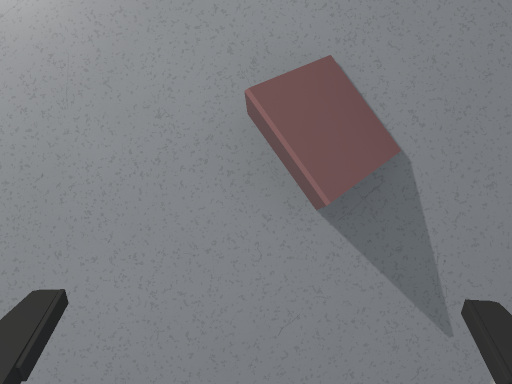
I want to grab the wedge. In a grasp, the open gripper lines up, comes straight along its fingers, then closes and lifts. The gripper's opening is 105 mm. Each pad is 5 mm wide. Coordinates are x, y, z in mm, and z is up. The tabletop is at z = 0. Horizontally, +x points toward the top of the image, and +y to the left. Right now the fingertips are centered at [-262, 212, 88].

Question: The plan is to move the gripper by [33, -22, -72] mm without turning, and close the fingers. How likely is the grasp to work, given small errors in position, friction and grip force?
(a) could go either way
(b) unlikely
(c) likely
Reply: b

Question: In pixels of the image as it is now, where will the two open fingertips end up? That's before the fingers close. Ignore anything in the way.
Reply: [191, 193] and [437, 198]

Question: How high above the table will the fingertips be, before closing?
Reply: 16 mm

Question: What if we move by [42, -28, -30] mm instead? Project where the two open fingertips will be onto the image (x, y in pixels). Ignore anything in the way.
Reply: [189, 157] and [501, 163]
